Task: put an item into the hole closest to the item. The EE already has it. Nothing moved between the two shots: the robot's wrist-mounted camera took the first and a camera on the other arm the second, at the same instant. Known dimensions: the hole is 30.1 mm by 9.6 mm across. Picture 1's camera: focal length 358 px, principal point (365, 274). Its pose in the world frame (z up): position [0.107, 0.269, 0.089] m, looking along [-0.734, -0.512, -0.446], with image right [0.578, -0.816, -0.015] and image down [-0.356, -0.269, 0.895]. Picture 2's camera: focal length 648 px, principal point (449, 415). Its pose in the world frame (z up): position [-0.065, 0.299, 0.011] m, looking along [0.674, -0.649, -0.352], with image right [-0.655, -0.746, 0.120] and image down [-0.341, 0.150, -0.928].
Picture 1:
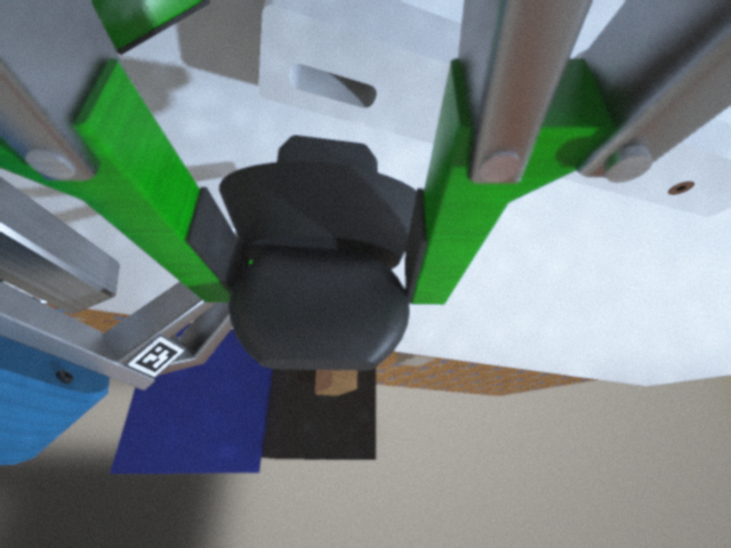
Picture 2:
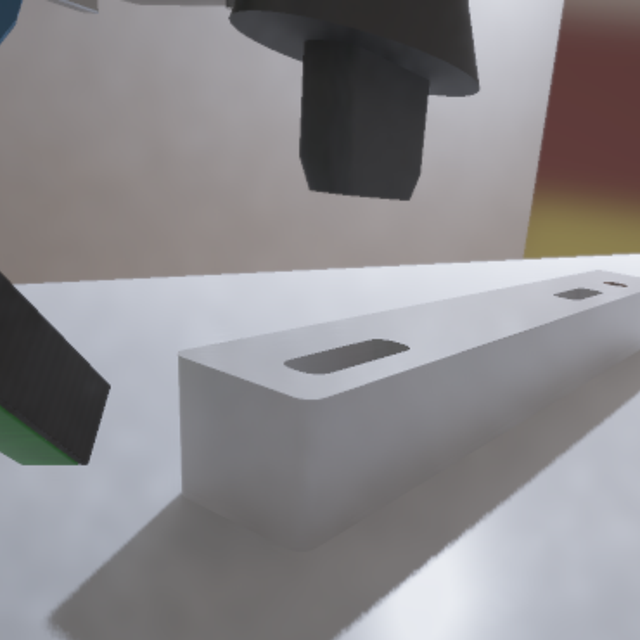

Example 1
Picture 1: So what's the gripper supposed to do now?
Twist the item 8 degrees clockwise, as seen from its back end. Then guide it straight in.

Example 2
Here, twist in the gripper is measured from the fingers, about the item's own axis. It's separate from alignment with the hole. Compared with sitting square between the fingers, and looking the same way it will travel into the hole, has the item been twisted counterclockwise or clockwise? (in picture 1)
clockwise

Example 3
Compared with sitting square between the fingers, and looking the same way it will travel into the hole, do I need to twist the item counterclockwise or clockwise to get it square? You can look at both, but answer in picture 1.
counterclockwise
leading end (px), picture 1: (328, 148)
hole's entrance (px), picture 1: (334, 87)
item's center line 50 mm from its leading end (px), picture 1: (322, 298)
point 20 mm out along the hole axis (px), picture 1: (330, 128)
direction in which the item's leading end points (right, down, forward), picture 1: [-0.02, -0.89, 0.45]
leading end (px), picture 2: (363, 196)
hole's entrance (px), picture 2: (351, 354)
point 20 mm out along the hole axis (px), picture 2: (359, 246)
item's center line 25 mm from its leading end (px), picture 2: (375, 32)
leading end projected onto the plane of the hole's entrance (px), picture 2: (352, 355)
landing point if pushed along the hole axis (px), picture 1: (333, 87)
